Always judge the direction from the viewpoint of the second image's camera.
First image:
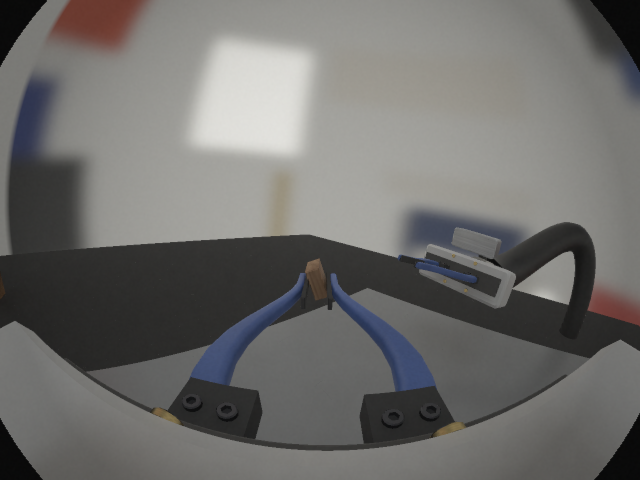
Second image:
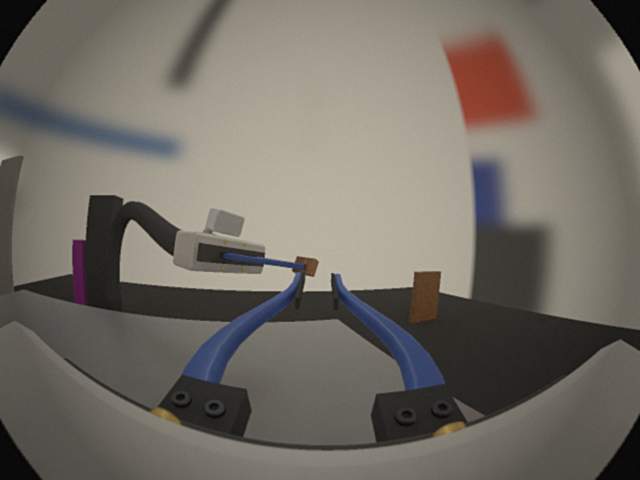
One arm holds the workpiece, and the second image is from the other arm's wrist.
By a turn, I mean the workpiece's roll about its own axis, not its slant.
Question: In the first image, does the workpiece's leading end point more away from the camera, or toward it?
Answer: Away

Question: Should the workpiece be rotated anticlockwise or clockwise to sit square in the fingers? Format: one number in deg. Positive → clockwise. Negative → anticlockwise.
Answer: -19.8

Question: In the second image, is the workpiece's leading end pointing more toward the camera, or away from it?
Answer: Toward
